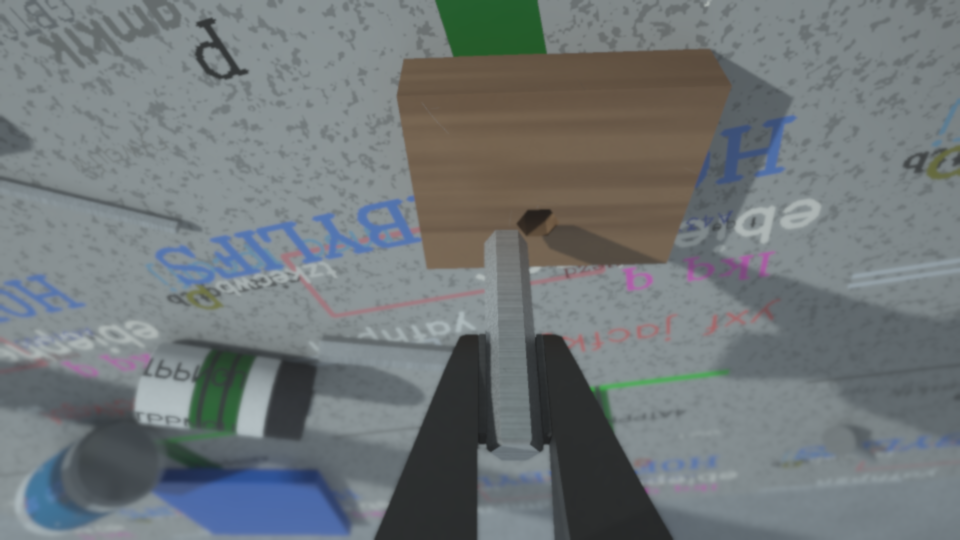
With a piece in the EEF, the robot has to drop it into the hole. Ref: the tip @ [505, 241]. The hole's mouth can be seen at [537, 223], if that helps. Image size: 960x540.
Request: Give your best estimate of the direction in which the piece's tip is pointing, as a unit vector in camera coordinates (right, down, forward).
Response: [0.00, -0.76, 0.65]
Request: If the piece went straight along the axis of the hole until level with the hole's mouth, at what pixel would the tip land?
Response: [504, 214]
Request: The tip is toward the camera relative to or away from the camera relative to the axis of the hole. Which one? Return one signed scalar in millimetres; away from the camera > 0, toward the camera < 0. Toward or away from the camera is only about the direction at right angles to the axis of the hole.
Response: -3
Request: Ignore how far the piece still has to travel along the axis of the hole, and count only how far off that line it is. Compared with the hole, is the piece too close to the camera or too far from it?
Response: Too close
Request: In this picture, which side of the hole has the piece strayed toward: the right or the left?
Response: It has strayed toward the left.
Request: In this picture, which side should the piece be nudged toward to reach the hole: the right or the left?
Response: It should be nudged toward the right.
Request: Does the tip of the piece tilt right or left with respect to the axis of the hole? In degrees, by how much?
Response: 0°
